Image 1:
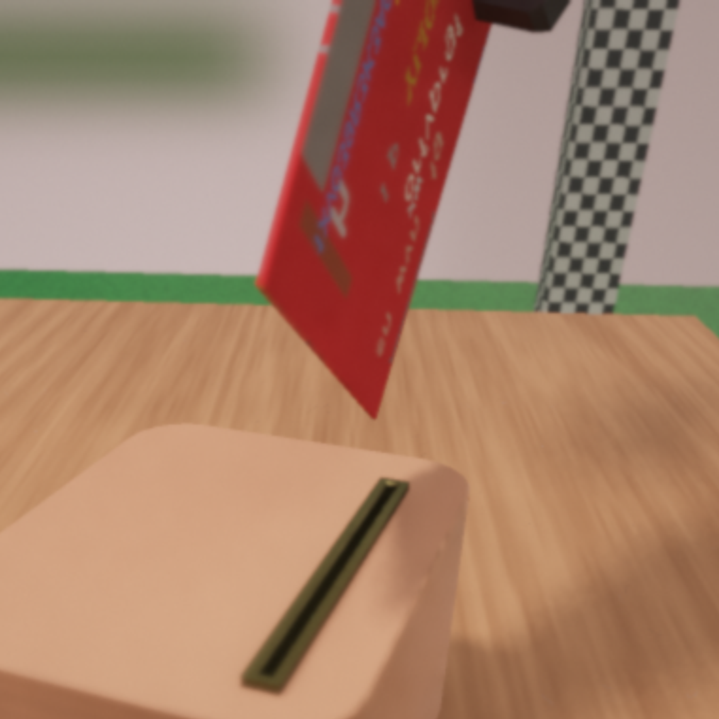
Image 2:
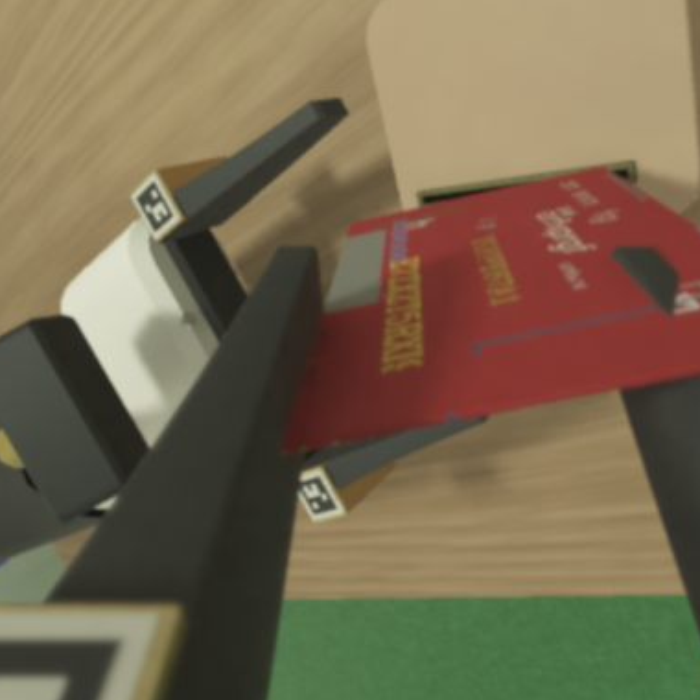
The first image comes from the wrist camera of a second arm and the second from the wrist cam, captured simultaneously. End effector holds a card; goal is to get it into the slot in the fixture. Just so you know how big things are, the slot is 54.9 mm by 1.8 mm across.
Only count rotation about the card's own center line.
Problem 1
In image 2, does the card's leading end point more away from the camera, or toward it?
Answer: Away
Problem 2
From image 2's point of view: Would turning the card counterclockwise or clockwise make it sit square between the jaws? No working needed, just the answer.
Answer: Clockwise
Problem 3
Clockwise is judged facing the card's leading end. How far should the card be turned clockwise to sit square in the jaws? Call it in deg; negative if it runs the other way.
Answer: -13
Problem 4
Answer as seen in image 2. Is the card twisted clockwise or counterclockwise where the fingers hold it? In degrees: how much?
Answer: Counterclockwise, 13°
